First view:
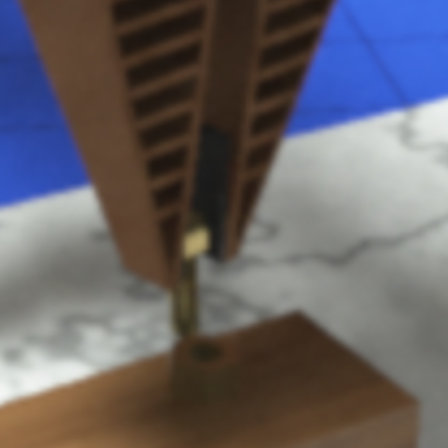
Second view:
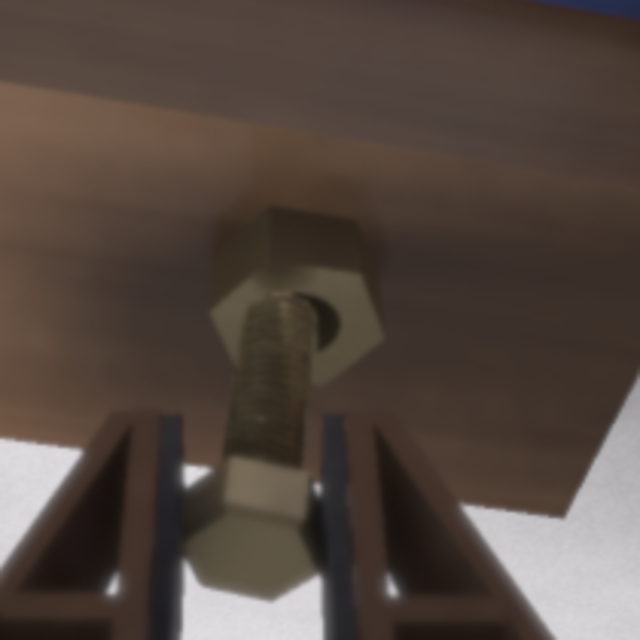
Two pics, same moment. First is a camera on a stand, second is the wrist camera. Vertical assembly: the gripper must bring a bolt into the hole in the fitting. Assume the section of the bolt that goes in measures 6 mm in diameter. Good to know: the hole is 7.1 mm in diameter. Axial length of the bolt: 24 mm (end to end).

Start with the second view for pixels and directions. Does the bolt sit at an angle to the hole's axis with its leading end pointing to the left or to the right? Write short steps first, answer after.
Leading end at (280, 318)
20 mm back along its center line: (255, 514)
If it were straight, that would be at (284, 514)
The difference has a component of 29.0 px to the left
At about 14.45 px/mm, that's 29.0 / 14.45 = 2.0 mm
Its rear end leans asin(2.0 / 20) = 6° that way, so its leading end points to the right
So: right
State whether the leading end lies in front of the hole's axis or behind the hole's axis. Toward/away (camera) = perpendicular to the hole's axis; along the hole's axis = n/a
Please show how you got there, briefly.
The second view: leading end at (280, 318), hole at (297, 325)
The first view: leading end at (185, 329), hole at (205, 352)
Let g be the gap along the axis, d the offset away from the second view's camera, and s the offset to the right in the second view
s ≈ -1.4 mm
In the second view it looks -0.5 mm out along the axis: 0.68 g + 0.73 d + 0.01 s = -0.5
In the first view it looks 4.1 mm out along the axis: 0.86 g - 0.34 d + 0.38 s = 4.1
Solving: g = 3.7 mm, d = -4.2 mm
So: in front
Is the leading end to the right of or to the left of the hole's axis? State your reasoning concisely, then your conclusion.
Leading end at (280, 318), hole at (297, 325)
Gap along the axis ≈ 3.7 mm
Pushed straight in, it lands at (280, 287)
Its miss has a component of 16.8 px to the left
Scale that way ≈ 12.32 px/mm
Offset = 16.8 / 12.32 = 1.4 mm
So: left
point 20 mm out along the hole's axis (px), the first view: (209, 259)
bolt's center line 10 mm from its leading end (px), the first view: (183, 285)
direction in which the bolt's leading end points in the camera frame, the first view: [0.03, 0.94, 0.33]
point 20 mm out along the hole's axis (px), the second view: (303, 512)
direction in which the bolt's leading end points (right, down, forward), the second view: [0.13, -0.67, 0.73]
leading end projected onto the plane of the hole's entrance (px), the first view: (184, 346)
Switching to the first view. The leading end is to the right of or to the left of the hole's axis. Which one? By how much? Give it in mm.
4.0 mm left
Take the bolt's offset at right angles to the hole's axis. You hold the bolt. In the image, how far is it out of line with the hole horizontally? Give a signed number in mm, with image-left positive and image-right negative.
+4.0 mm
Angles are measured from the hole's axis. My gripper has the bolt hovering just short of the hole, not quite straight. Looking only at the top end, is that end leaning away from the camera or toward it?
Toward the camera.
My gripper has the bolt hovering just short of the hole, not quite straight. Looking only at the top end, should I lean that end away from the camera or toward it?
Away from the camera.
